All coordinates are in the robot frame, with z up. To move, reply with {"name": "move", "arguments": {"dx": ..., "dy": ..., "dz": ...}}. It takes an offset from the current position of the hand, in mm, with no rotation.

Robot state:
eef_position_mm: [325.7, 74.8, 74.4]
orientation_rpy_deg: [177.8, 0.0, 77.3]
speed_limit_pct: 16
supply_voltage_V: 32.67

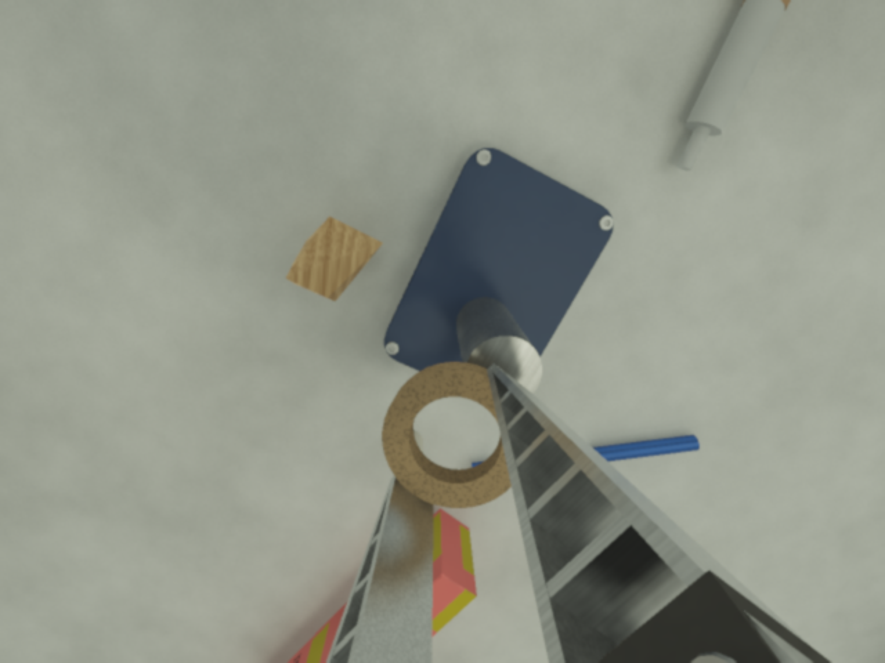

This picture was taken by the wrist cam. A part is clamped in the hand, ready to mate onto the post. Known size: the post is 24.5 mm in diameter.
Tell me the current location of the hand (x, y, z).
[325.7, 74.8, 74.4]
